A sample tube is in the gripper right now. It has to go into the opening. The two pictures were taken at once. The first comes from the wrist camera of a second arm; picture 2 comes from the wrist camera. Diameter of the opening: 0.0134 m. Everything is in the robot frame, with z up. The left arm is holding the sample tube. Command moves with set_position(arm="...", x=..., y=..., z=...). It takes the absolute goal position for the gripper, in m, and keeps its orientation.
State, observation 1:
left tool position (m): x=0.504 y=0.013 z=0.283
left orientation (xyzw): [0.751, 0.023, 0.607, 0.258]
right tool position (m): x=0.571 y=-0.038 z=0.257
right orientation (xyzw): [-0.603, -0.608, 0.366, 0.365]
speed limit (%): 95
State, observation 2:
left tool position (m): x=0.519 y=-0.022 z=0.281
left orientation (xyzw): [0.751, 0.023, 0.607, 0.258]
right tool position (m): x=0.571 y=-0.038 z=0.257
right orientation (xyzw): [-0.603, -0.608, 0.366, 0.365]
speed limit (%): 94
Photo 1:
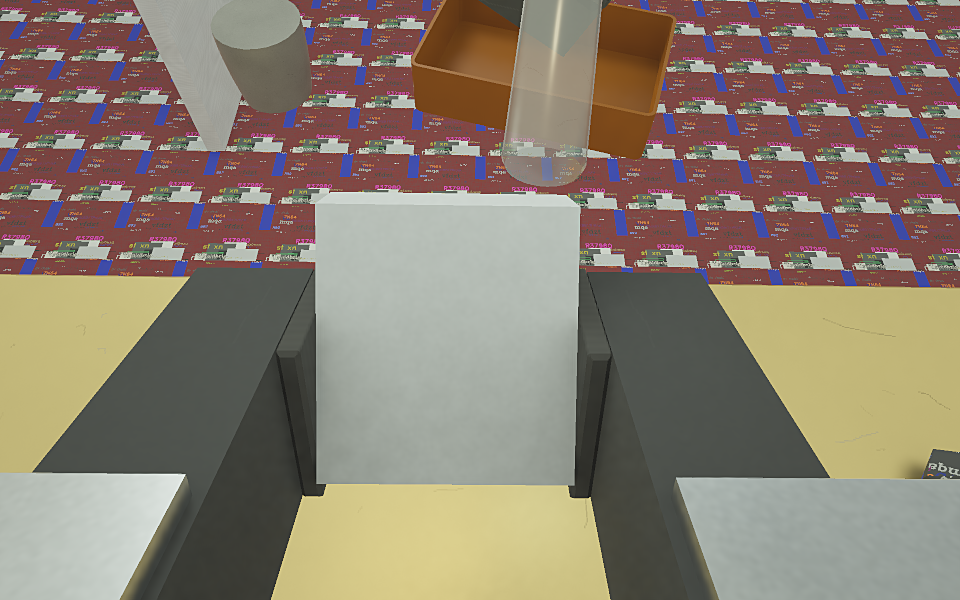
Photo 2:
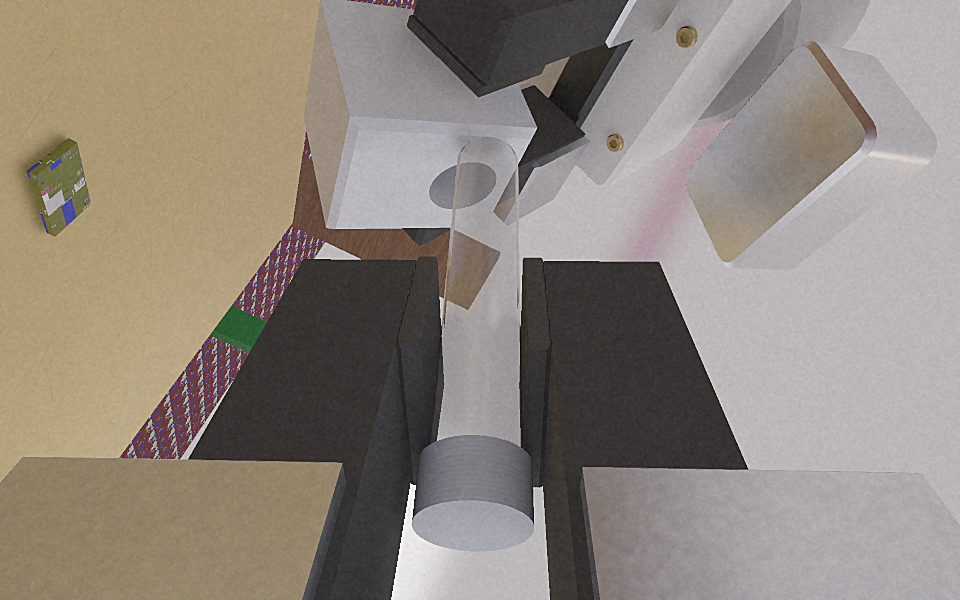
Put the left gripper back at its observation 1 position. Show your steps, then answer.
Now at x=0.519 y=-0.022 z=0.281
Move by x=-0.015 y=0.035 z=0.002
x: 0.519 - 0.015 = 0.504
y: -0.022 + 0.035 = 0.013
z: 0.281 + 0.002 = 0.283
Answer: set_position(arm="left", x=0.504, y=0.013, z=0.283)
